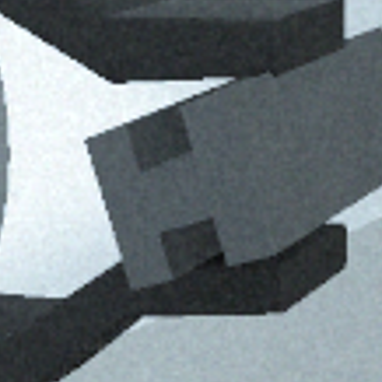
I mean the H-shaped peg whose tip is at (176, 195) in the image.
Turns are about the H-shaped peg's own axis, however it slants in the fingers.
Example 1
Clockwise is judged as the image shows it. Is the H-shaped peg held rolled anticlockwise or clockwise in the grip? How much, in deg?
Anticlockwise, 15°
